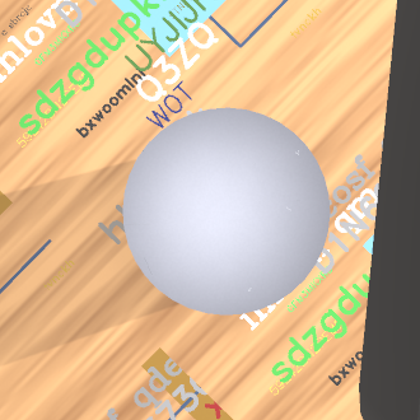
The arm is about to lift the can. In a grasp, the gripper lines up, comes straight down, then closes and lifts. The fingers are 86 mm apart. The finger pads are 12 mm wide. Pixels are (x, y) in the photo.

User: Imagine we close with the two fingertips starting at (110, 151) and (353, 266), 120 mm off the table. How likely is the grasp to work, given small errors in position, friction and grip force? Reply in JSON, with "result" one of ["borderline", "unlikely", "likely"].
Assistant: {"result": "borderline"}
